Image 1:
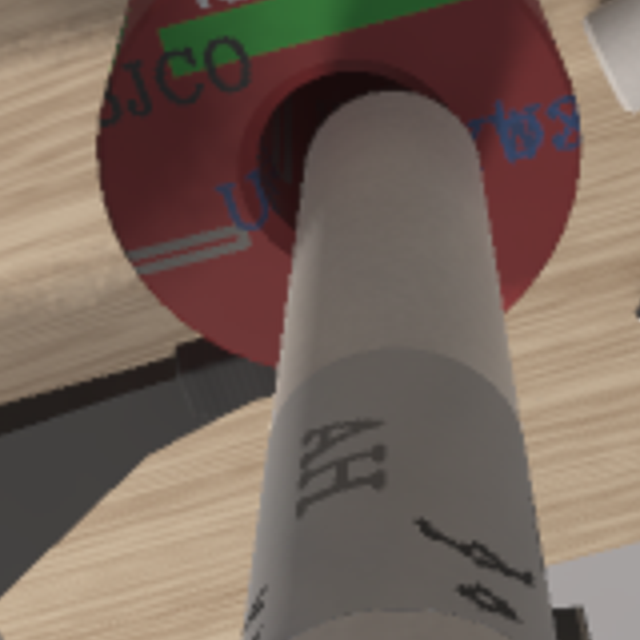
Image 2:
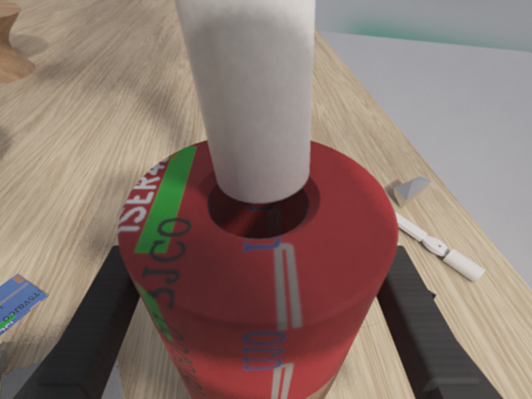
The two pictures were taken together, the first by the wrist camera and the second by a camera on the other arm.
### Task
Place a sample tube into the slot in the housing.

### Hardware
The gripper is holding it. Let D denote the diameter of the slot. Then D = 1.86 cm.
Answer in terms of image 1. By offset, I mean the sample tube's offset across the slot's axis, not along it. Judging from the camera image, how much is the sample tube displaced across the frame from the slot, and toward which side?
3.8 mm toward the right

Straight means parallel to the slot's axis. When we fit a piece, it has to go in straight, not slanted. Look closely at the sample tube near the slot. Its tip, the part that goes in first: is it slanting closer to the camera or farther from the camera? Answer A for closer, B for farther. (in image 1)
B

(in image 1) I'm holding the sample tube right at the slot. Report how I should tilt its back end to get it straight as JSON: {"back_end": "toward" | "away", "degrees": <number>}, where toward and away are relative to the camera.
{"back_end": "away", "degrees": 5}

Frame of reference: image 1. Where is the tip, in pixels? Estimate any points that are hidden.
(392, 175)

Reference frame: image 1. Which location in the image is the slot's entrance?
(352, 171)

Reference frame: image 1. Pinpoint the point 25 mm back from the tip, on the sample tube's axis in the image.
(393, 282)

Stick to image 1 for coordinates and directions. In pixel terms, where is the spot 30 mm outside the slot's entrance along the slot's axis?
(364, 328)

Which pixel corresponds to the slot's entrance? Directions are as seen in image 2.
(257, 192)

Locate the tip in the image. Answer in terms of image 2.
(262, 175)

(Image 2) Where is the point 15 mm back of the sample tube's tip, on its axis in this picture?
(255, 97)

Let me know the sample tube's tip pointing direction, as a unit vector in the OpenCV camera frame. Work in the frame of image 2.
[0.09, 0.73, 0.68]

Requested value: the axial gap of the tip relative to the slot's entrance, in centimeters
0.12 cm

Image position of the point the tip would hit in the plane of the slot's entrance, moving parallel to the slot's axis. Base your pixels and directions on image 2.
(262, 180)

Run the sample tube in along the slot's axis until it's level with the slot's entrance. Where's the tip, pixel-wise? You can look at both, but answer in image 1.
(391, 170)

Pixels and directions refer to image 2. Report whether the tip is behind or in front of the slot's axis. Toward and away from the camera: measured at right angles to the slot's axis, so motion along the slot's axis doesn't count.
behind

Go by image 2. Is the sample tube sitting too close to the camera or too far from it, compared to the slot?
Too far
